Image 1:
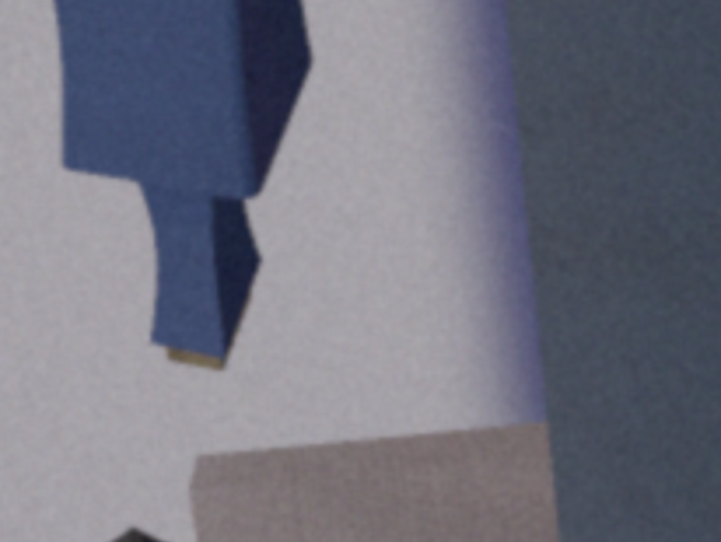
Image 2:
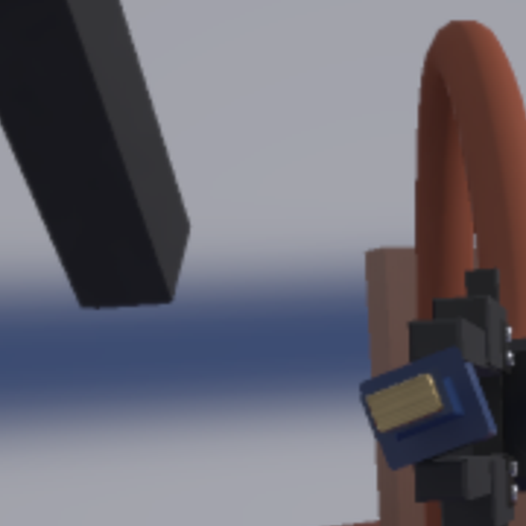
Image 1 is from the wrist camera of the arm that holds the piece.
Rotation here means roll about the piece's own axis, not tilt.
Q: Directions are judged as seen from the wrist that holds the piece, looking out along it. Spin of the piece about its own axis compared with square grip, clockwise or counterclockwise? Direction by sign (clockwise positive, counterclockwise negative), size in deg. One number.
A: +18.6

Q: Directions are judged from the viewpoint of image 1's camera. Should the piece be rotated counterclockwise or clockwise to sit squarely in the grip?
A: counterclockwise
